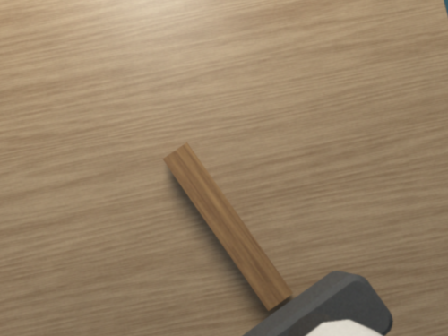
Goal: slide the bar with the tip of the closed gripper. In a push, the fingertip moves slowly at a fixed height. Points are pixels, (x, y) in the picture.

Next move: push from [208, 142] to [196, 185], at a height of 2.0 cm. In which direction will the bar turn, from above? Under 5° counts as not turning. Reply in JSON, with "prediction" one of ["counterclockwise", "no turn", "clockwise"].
{"prediction": "counterclockwise"}
